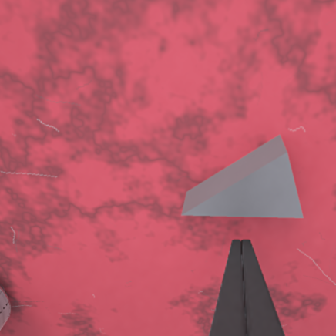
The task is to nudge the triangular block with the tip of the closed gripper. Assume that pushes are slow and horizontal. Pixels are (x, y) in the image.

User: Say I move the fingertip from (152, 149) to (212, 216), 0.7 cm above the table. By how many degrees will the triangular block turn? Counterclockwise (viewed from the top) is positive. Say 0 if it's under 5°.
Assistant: 39
